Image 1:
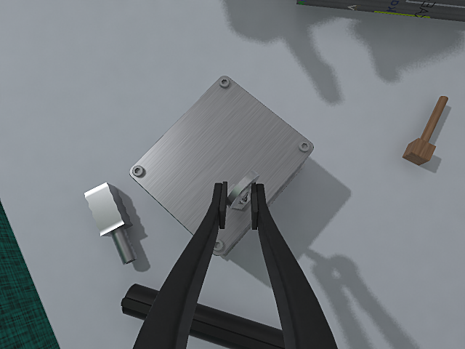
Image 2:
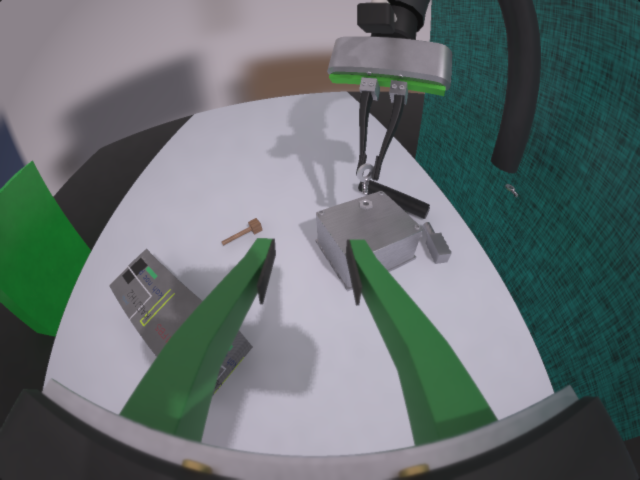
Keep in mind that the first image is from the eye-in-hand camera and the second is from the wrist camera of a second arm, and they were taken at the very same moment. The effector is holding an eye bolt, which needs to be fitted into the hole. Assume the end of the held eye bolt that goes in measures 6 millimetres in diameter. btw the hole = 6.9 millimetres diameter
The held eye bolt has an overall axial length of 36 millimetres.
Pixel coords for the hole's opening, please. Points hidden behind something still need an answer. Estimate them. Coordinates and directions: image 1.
[237, 196]

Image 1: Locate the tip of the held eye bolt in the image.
[241, 199]

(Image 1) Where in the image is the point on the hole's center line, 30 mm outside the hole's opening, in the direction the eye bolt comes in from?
[235, 186]

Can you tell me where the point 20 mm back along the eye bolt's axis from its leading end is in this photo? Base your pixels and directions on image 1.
[242, 191]

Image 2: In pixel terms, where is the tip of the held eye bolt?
[365, 192]

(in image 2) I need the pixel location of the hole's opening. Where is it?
[365, 203]

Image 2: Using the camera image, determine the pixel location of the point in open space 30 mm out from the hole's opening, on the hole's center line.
[367, 180]

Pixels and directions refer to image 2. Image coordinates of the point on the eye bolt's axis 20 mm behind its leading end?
[365, 177]

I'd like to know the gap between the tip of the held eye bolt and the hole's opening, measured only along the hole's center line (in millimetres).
12

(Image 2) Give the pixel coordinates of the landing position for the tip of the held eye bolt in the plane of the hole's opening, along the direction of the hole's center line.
[364, 201]

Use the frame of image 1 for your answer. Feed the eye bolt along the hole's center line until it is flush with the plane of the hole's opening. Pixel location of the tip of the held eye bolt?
[241, 202]

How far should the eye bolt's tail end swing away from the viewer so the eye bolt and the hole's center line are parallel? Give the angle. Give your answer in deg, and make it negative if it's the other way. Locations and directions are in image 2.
+1

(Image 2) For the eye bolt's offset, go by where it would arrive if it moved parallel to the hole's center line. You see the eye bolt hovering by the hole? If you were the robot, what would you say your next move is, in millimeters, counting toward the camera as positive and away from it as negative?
+4 mm

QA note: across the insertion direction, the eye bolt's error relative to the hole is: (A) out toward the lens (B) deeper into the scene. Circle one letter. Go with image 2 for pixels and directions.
B
